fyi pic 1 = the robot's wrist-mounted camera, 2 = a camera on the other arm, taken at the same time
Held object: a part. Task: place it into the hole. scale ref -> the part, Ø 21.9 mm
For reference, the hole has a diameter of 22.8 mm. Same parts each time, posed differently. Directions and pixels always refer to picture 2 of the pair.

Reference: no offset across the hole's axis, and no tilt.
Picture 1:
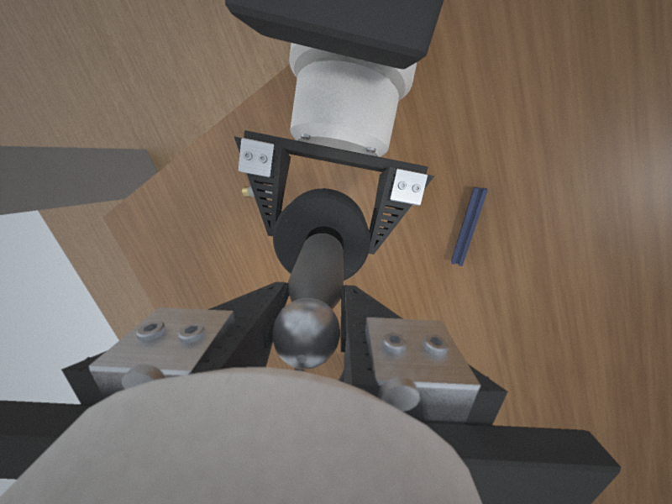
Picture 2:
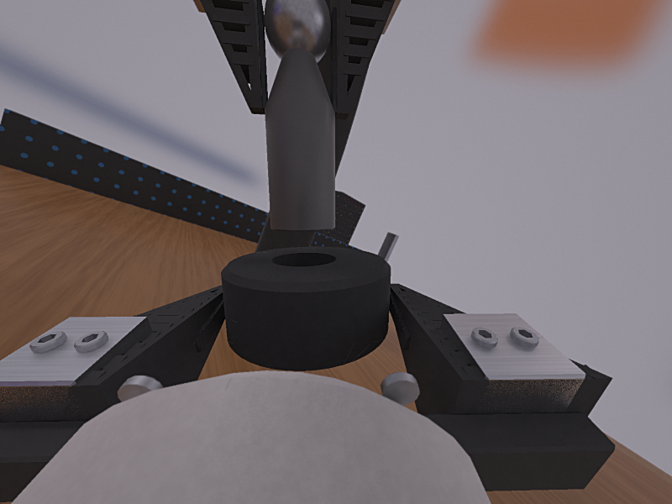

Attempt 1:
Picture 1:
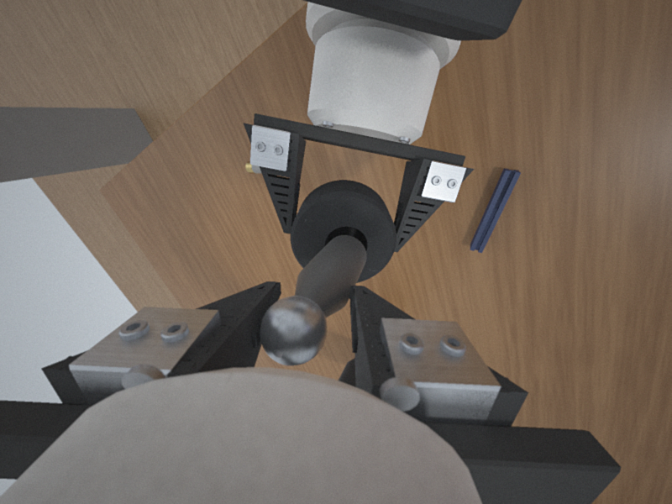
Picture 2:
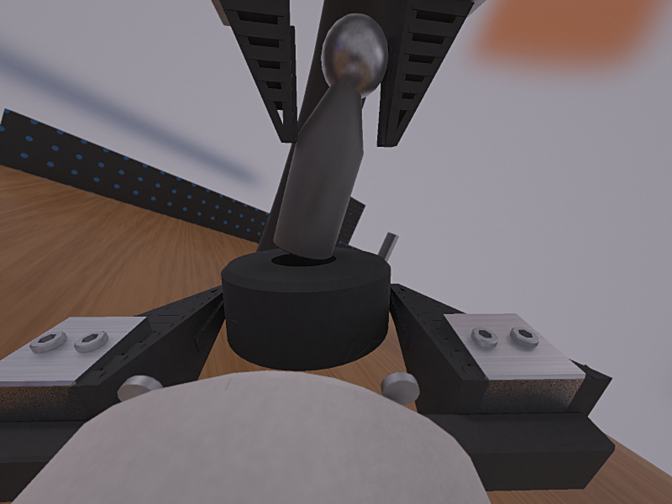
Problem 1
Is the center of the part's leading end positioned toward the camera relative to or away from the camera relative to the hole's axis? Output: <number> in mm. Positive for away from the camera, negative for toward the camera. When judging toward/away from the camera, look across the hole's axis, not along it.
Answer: +3
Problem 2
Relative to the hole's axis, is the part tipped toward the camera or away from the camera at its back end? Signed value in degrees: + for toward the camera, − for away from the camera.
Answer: +8
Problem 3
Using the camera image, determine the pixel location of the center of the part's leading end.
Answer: [303, 247]

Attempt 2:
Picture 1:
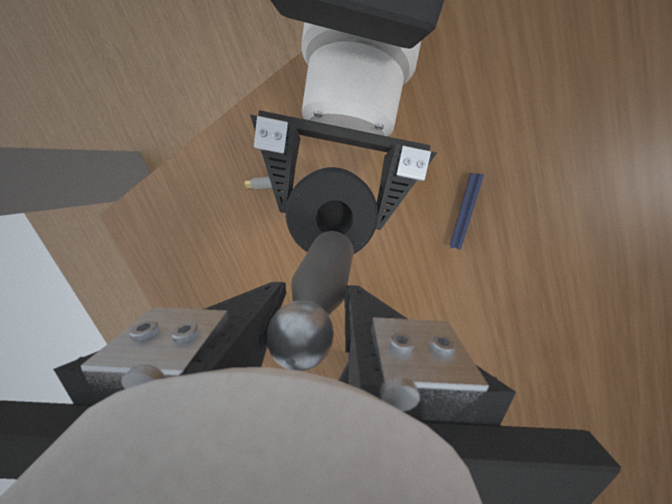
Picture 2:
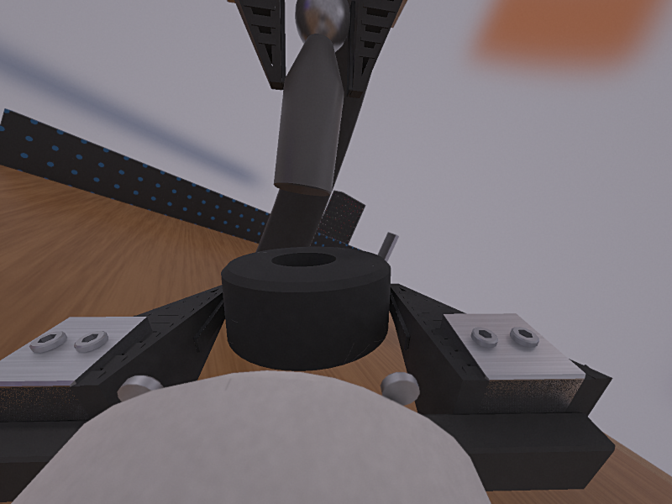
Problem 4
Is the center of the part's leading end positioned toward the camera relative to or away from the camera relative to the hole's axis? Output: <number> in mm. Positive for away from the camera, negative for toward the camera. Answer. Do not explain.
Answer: +11
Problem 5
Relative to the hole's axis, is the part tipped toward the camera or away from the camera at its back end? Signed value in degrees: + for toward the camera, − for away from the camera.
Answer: -4
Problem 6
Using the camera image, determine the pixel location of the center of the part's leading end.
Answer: [302, 190]
